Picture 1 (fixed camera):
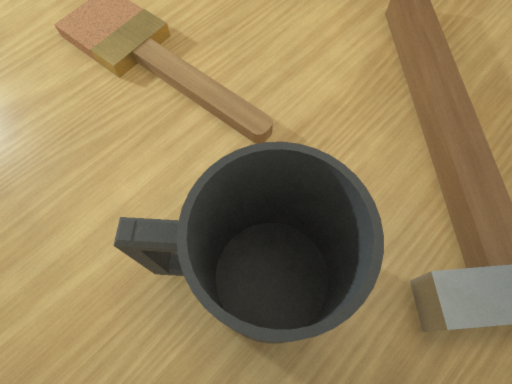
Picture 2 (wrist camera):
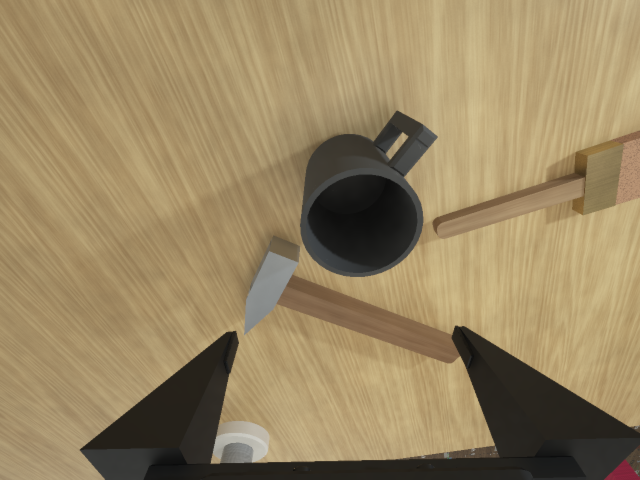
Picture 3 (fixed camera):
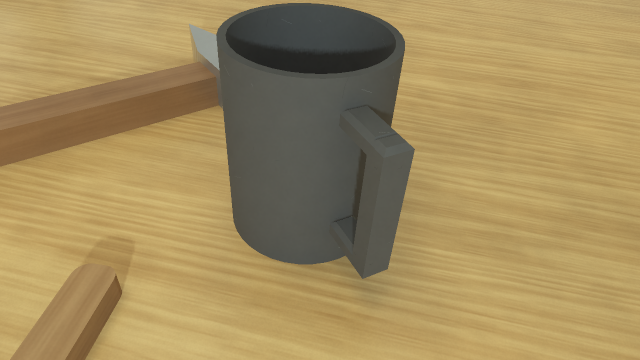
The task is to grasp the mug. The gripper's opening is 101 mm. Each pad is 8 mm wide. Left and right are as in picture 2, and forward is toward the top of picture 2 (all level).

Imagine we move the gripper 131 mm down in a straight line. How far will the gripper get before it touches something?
About 113 mm
